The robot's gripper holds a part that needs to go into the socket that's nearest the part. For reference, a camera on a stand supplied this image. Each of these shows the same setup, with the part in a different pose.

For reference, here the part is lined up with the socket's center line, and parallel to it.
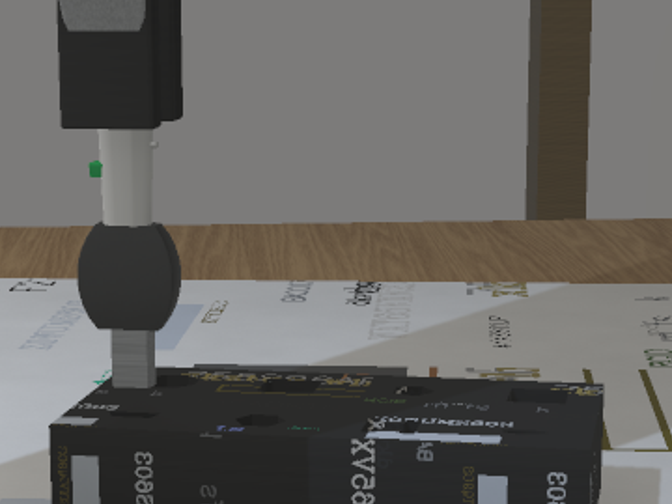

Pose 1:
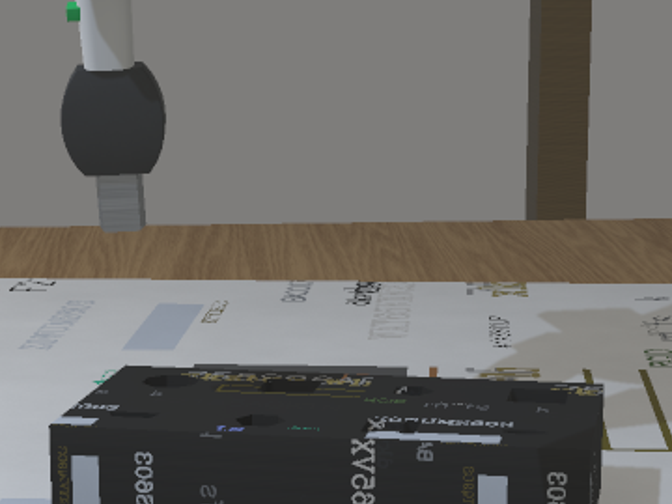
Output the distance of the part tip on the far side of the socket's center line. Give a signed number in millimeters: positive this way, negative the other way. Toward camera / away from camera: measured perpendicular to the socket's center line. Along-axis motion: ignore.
-2.4

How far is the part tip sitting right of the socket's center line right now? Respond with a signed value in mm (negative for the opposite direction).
-1.3

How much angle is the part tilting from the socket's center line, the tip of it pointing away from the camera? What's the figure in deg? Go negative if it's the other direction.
11
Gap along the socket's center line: 46.6 mm

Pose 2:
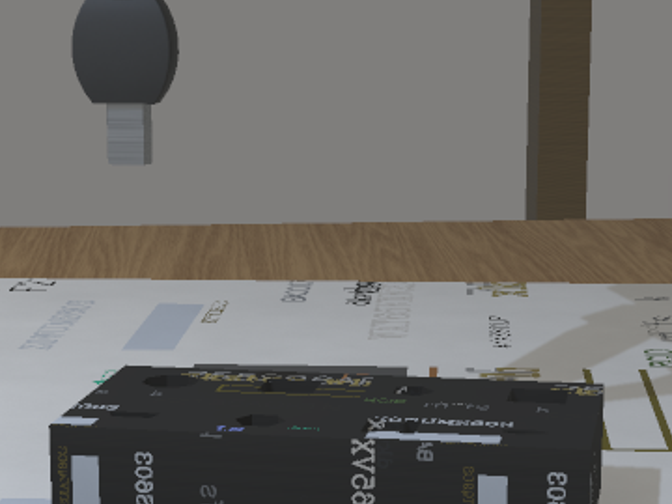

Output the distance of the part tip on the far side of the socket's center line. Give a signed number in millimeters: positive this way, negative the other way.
-0.1

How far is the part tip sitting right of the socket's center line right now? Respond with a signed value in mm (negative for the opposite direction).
0.4

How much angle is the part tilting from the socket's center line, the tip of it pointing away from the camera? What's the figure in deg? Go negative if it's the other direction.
0
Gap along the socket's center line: 62.0 mm

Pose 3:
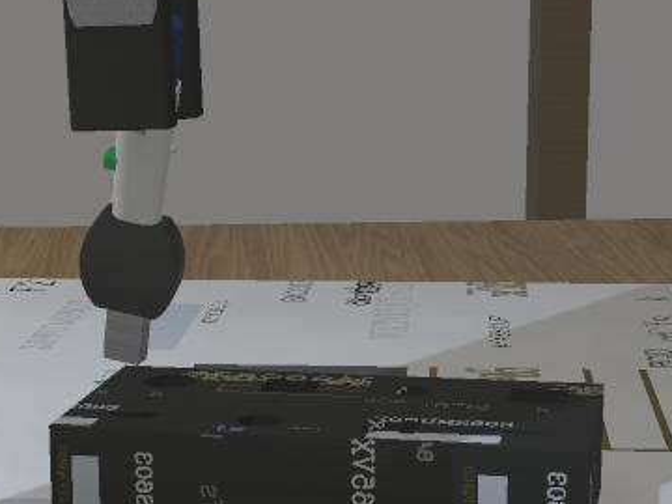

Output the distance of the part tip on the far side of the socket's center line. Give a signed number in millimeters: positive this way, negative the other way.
1.0

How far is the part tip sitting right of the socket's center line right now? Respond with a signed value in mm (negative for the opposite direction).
-2.1

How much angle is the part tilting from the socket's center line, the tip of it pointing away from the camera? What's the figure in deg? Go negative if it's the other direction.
21
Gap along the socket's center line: 14.1 mm

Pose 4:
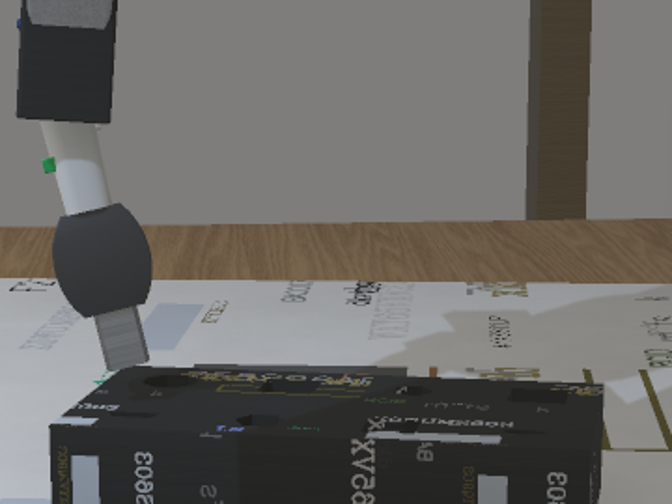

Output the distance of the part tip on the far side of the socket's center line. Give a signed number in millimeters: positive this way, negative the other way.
10.7

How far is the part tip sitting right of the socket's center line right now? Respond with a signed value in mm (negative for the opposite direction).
-0.6

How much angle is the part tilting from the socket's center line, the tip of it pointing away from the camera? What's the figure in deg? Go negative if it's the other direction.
-6
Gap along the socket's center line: 9.8 mm

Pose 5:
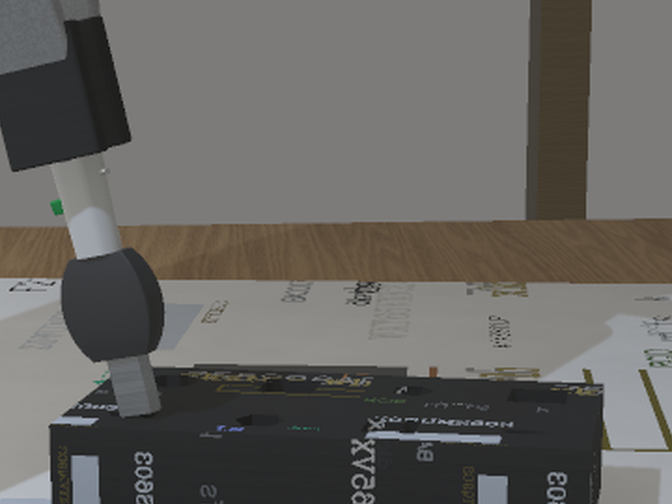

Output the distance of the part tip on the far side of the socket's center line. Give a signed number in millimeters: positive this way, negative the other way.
-3.9

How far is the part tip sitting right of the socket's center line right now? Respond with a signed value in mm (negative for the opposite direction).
1.6

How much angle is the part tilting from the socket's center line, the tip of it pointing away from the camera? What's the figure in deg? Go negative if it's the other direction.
-4
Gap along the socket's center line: 1.2 mm

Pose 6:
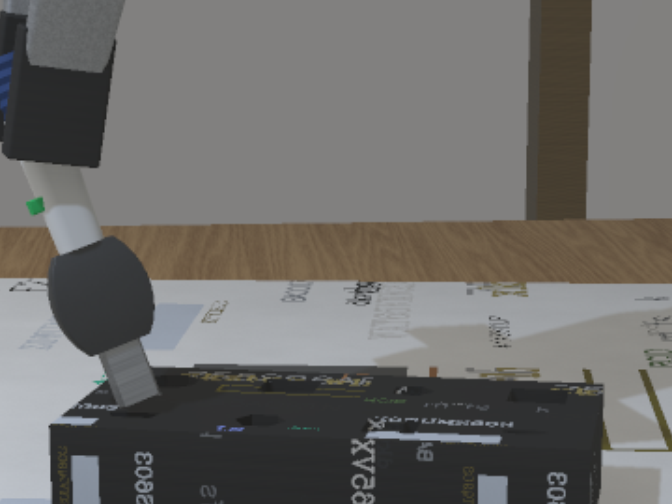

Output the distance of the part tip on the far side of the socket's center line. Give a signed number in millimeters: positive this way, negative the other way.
-0.6

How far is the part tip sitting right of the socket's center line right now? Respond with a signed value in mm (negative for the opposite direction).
2.1

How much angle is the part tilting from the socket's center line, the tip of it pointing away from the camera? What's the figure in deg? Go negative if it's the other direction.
-7
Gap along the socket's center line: 3.8 mm

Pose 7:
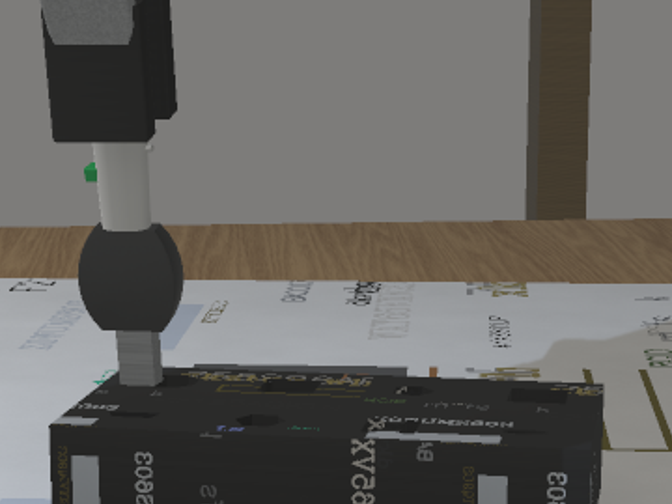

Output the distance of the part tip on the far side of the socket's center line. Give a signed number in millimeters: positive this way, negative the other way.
-1.6

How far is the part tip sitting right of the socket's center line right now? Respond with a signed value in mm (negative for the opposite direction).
1.8

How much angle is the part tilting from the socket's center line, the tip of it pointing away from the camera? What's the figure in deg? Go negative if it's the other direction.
9
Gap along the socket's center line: 8.4 mm
